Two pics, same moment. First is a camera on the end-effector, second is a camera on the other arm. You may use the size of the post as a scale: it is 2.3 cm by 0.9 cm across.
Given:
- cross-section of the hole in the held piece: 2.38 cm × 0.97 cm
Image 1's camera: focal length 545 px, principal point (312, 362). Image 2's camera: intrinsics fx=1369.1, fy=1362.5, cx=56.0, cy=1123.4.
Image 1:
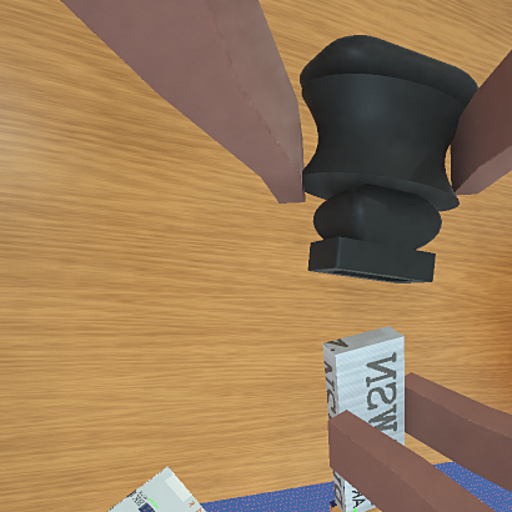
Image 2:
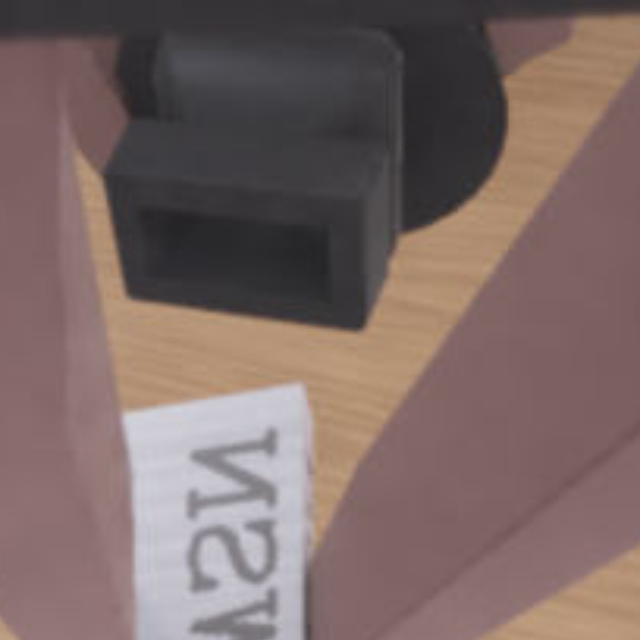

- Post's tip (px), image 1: (363, 339)
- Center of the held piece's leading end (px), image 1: (370, 276)
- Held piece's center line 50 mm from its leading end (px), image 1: (387, 98)
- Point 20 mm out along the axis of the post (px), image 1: (360, 276)
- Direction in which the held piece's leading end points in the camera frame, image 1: [-0.09, 0.99, 0.07]
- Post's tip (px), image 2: (211, 419)
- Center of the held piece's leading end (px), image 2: (235, 254)
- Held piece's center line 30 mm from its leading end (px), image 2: (323, 67)
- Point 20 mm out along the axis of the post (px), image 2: (210, 253)
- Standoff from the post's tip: 19 mm
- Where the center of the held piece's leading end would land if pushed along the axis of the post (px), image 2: (235, 415)
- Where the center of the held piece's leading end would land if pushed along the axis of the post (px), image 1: (371, 337)
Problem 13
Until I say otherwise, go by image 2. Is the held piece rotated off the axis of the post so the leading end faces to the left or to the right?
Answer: Left
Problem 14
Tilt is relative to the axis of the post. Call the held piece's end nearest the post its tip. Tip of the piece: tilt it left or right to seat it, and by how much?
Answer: Right by 21°
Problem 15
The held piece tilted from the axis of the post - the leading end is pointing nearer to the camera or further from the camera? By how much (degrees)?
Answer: Nearer, 15°
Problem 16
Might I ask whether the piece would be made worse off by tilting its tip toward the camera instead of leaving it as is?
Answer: Yes
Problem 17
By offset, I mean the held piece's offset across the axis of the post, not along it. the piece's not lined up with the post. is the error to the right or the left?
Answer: to the right
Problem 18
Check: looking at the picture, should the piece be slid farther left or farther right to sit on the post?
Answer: Farther left
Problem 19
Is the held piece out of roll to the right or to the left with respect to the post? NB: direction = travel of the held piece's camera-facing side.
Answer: Right
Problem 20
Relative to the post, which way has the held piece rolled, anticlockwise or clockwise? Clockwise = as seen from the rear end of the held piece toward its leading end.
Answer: Anticlockwise
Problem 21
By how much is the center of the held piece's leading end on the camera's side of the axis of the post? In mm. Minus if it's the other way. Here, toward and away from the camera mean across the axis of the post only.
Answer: 1
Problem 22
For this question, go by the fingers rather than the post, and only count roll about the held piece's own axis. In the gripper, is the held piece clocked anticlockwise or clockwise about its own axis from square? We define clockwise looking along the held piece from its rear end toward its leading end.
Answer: Anticlockwise
